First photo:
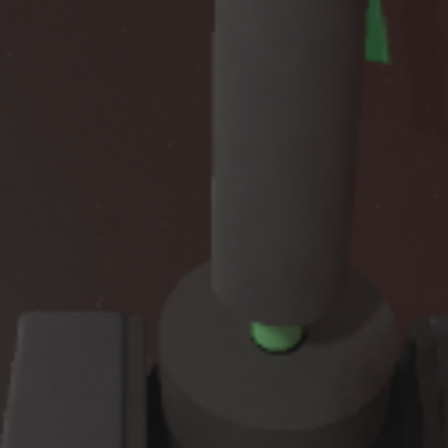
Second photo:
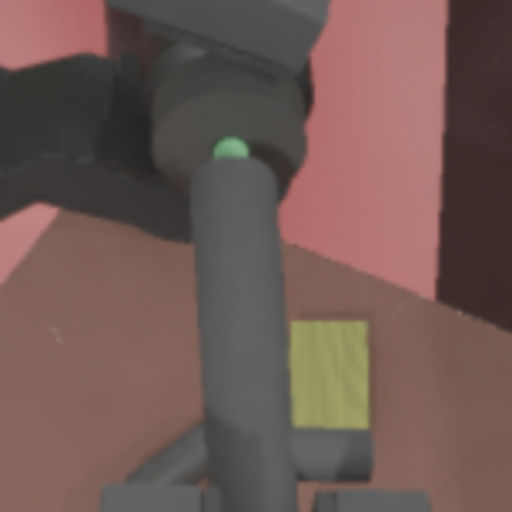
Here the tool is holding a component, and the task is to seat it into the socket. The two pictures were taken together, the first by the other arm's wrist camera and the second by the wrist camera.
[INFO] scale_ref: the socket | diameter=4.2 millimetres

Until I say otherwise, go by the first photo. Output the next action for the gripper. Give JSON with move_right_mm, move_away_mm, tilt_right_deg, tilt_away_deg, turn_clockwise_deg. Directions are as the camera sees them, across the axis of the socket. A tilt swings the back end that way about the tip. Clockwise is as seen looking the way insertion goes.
{"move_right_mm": 0.1, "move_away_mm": 0.1, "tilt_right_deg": 1, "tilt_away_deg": 0, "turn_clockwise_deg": 0}
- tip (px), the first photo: (276, 331)
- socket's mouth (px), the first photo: (278, 332)
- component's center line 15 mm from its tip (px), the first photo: (284, 184)
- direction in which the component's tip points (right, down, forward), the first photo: [0.04, 0.57, 0.82]
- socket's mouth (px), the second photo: (230, 149)
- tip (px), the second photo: (230, 149)
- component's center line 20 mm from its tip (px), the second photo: (239, 278)
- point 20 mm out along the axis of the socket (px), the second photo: (237, 279)
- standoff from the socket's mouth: 0.2 mm
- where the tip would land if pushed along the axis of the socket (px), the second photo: (230, 148)
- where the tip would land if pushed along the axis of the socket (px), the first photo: (276, 333)
